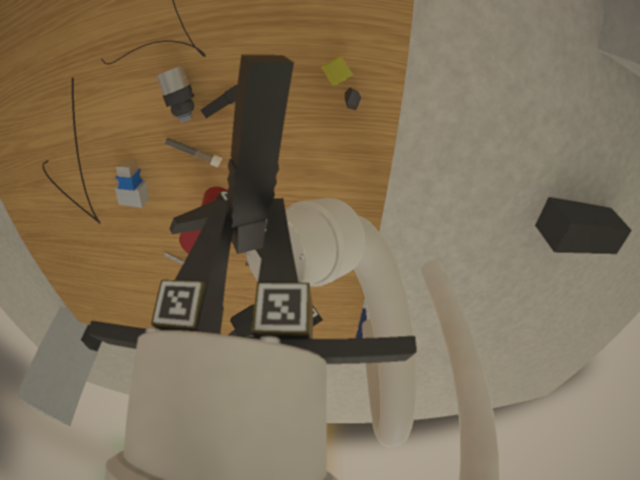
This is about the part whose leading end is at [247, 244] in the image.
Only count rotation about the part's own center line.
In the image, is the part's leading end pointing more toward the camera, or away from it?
away

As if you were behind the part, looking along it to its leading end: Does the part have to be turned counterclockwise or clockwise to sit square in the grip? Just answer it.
clockwise

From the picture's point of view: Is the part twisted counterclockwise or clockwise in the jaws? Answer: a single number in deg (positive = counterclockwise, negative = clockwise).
30.0

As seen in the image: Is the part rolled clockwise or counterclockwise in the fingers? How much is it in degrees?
counterclockwise, 30.0°
